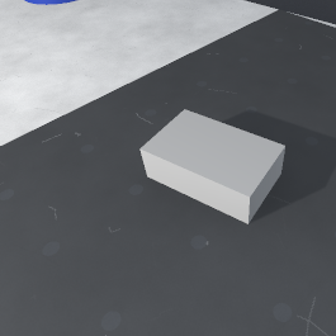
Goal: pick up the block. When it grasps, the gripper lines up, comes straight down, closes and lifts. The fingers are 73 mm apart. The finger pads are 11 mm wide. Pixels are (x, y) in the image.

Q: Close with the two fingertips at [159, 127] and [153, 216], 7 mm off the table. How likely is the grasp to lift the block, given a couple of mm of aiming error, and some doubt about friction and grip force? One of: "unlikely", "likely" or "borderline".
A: unlikely
